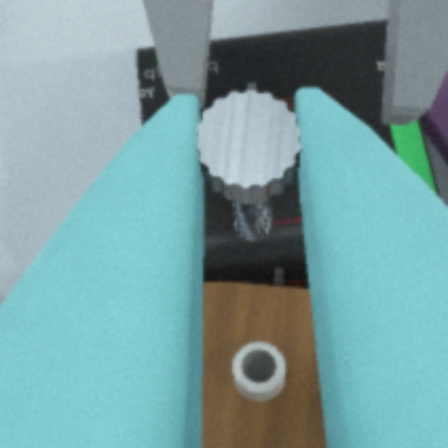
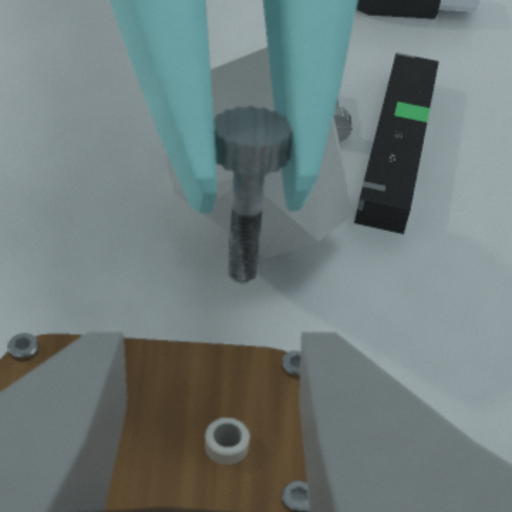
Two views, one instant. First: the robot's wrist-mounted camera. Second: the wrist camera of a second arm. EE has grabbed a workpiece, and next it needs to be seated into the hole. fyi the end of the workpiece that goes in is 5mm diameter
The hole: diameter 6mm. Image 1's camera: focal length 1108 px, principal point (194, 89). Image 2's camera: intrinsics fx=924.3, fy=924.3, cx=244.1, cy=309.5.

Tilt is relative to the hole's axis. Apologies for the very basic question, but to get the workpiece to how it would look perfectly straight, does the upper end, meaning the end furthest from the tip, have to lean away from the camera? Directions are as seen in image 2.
No
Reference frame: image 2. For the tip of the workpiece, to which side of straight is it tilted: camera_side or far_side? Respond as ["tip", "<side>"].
["tip", "camera_side"]
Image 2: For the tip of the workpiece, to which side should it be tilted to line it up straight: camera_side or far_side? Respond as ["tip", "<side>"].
["tip", "far_side"]
